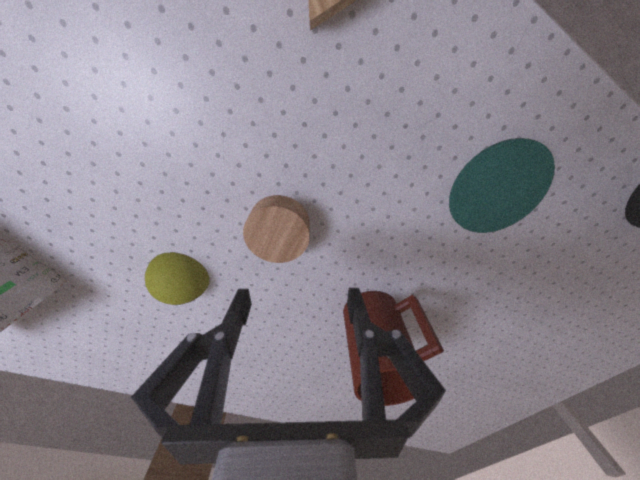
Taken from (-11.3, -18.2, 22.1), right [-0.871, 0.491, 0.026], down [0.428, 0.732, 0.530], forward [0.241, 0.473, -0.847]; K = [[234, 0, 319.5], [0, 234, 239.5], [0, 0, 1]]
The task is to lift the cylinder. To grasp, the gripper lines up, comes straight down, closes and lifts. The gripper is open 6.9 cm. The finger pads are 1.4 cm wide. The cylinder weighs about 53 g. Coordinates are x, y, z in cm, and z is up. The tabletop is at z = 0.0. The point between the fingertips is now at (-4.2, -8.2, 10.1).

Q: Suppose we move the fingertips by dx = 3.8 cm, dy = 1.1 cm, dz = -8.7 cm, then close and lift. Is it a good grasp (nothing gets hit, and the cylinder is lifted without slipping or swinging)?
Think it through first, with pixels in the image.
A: Open fingertips: (247, 256) and (310, 256)
Their height above the table: 1.4 cm
Way in: clear.
The fingers overlap it by 1.4 cm from their tips.
They only catch its edge, so the first finger pushes it aside.
Answer: No.

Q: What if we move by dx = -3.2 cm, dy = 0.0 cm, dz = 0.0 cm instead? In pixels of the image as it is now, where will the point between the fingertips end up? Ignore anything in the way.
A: (339, 278)

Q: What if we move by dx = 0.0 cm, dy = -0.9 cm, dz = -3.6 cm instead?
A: (295, 257)

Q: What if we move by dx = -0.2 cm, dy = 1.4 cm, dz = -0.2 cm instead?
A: (311, 304)

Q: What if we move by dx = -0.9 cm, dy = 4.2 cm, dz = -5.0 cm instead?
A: (332, 281)

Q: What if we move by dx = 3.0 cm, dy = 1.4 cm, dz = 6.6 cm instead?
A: (259, 422)

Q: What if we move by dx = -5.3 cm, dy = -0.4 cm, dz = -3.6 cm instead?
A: (356, 234)

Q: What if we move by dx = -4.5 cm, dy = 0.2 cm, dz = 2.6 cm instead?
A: (365, 302)

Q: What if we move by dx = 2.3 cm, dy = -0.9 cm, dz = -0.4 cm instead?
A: (266, 296)
